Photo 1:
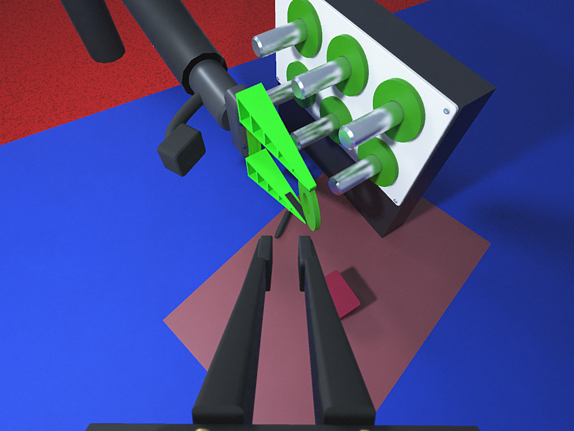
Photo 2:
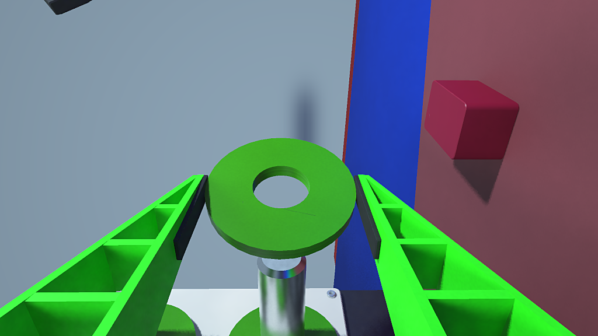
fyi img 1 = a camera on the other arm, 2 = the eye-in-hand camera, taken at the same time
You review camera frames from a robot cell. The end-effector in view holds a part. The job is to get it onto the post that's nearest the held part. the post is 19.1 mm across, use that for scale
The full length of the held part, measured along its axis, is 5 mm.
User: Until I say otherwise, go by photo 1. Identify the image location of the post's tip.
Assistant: (333, 187)
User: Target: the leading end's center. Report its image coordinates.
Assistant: (311, 202)
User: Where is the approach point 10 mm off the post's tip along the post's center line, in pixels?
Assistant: (324, 192)
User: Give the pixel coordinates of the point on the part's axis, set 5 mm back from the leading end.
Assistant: (306, 203)
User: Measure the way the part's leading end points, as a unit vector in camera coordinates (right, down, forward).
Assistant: [0.96, -0.23, 0.13]
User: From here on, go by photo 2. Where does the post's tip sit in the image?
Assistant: (281, 256)
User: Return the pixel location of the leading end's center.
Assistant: (281, 195)
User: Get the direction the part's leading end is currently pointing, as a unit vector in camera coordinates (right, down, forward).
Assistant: [-0.03, 0.71, 0.70]
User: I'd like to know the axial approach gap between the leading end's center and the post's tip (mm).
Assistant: 26 mm
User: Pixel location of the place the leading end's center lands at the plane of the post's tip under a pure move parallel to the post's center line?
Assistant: (281, 253)
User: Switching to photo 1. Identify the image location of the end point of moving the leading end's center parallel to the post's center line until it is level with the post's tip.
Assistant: (334, 188)
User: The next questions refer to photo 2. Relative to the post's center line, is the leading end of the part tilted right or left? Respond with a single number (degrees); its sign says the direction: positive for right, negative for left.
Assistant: -0.3
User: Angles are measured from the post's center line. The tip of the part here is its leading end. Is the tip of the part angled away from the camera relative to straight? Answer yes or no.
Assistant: yes
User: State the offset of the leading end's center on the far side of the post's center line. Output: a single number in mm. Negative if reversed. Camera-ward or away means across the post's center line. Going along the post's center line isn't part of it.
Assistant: 2
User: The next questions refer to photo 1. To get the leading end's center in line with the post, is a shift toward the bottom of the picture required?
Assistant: No
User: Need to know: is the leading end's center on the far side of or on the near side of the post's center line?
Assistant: Near side
